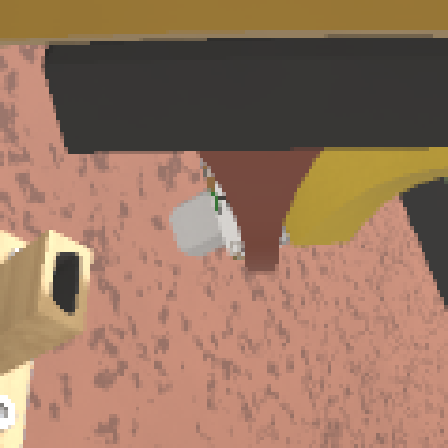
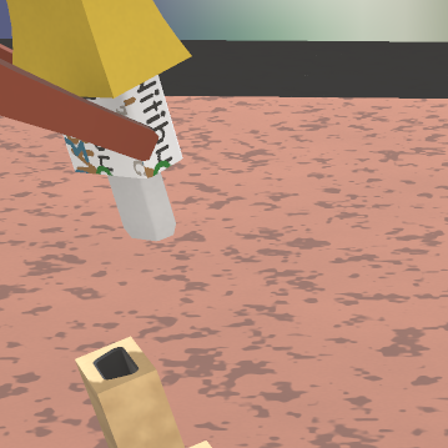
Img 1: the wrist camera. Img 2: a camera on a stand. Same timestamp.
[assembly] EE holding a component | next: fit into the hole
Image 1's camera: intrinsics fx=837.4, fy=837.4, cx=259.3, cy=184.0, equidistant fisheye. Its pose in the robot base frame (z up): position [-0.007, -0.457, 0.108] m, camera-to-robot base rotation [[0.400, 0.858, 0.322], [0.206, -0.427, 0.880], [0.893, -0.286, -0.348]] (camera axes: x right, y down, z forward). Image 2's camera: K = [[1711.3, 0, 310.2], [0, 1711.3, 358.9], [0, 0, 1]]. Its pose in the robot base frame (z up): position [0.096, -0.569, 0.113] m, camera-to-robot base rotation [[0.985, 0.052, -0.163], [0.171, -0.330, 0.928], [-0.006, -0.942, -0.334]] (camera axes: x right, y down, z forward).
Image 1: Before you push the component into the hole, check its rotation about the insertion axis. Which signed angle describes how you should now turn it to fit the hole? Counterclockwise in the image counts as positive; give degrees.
-28°
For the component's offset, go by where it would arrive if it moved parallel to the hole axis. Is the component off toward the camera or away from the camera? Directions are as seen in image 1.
away from the camera
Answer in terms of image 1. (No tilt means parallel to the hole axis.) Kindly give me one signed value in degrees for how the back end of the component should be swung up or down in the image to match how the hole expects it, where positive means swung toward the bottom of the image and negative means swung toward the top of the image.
-3°
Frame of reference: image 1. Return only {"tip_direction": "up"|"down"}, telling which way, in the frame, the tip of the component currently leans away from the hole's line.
{"tip_direction": "up"}
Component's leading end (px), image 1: (179, 233)
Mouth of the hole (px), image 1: (66, 280)
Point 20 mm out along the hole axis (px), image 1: (152, 226)
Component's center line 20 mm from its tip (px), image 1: (278, 182)
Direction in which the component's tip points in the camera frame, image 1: [-0.75, 0.39, 0.54]
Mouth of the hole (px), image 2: (114, 364)
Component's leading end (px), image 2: (150, 235)
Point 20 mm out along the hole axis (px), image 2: (64, 229)
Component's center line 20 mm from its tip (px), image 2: (107, 98)
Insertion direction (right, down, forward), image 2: [0.28, 0.87, 0.41]
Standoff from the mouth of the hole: 0.0121 m
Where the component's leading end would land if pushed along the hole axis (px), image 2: (177, 313)
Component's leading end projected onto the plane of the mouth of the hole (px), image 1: (129, 262)
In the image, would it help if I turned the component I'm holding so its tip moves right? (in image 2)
Yes
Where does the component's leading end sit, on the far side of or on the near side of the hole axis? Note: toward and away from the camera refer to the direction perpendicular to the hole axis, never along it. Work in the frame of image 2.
Far side
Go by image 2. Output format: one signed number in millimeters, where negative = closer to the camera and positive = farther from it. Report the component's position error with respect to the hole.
9.8
